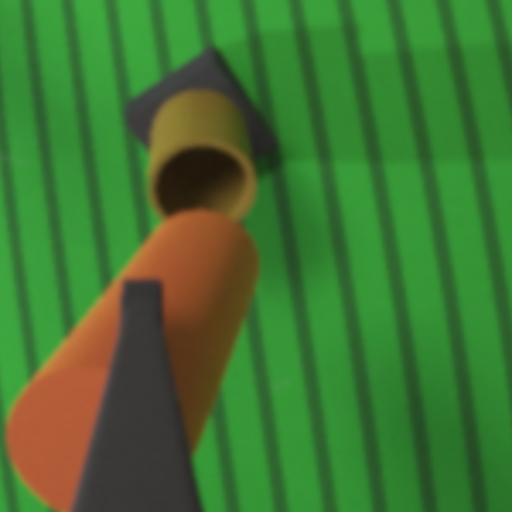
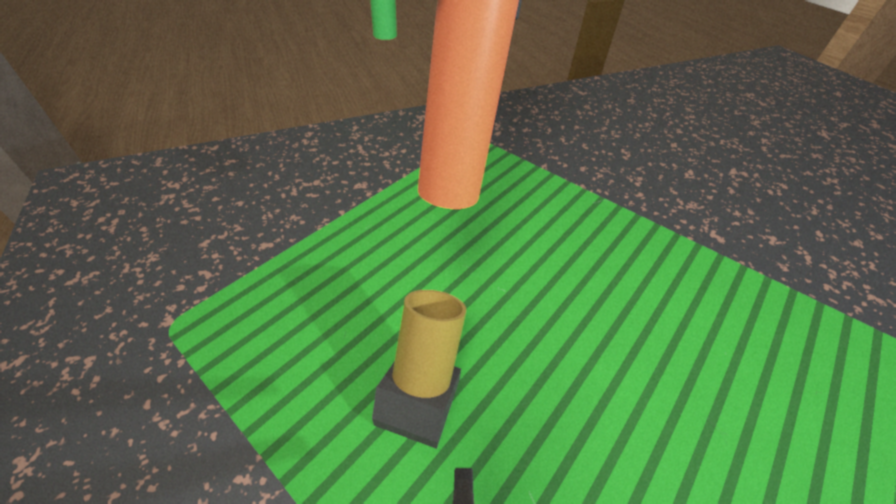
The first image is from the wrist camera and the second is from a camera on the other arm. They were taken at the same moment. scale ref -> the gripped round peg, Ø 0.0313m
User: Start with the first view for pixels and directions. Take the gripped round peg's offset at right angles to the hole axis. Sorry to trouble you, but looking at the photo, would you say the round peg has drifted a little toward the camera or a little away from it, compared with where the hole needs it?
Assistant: toward

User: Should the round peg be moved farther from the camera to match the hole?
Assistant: Yes

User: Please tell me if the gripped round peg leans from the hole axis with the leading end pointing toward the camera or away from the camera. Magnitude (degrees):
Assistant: away, 12°

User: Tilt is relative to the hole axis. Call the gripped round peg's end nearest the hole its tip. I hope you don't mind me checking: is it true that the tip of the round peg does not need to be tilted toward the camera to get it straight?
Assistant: No

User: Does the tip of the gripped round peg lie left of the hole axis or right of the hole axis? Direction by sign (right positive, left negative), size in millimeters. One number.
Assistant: -0.6

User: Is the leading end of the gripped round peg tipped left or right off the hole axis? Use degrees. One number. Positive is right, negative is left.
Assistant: 10

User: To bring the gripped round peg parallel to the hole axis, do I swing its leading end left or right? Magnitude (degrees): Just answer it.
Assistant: left, 10°

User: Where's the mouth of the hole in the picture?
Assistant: (201, 188)

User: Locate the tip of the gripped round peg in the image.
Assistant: (202, 265)

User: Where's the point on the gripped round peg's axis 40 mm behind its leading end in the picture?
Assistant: (174, 315)

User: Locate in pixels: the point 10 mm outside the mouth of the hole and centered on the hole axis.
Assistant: (202, 200)

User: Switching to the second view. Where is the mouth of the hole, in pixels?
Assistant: (435, 304)

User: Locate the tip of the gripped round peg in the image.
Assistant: (448, 192)

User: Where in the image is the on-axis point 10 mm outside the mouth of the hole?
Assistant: (438, 289)

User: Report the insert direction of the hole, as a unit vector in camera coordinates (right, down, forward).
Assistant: [-0.18, 0.92, 0.34]

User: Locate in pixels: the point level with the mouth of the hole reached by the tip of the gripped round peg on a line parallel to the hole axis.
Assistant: (426, 307)

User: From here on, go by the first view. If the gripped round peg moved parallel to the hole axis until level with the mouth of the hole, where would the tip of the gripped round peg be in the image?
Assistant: (199, 169)

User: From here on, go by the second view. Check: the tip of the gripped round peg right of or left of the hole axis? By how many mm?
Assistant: left, 4.6 mm

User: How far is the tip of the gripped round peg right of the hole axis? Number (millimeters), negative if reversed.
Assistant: -4.6

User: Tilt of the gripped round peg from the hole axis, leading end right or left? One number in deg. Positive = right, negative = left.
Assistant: 1

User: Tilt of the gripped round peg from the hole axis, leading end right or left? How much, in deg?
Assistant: right, 1°
